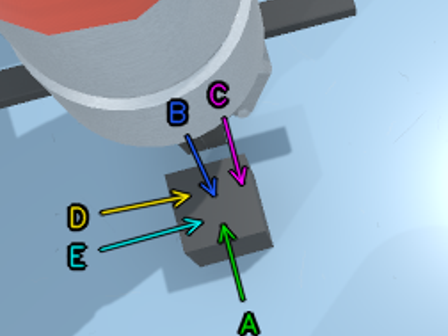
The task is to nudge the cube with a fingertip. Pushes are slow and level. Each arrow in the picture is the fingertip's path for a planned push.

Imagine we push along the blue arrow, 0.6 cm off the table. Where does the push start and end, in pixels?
From (187, 136) to (213, 194)

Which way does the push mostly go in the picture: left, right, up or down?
down

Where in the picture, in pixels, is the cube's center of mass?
(221, 212)

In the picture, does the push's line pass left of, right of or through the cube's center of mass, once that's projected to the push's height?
Through it

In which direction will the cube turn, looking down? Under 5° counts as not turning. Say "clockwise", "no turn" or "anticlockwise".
no turn
